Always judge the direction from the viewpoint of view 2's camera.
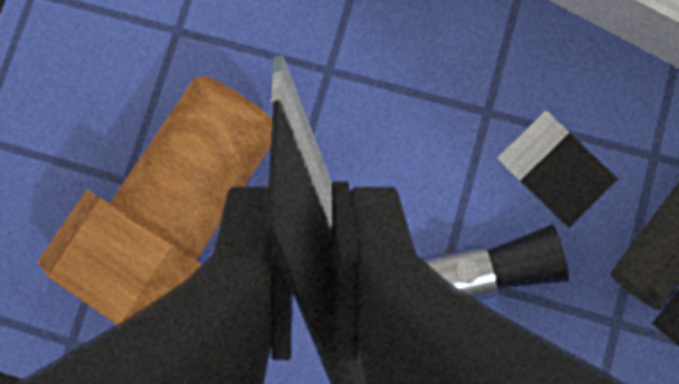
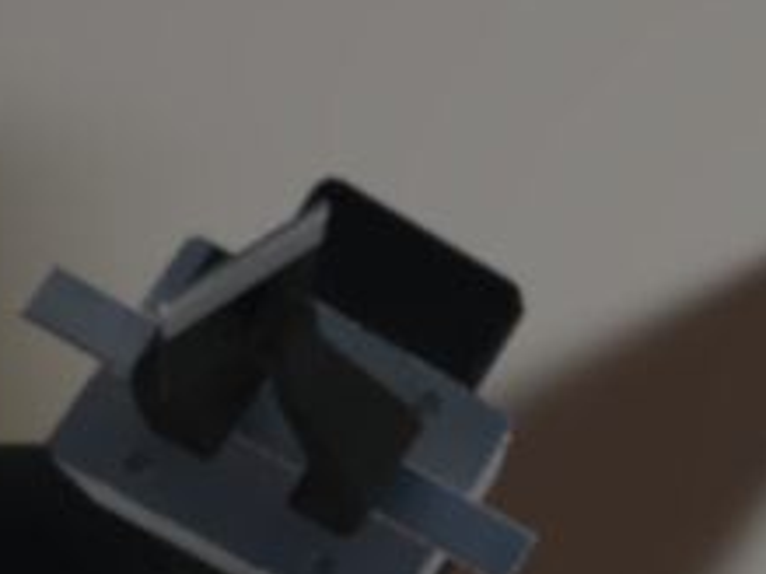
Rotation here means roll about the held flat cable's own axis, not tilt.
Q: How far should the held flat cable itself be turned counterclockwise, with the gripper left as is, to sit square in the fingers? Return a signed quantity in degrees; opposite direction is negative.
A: 19

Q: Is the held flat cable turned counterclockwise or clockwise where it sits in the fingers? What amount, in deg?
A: 19° clockwise
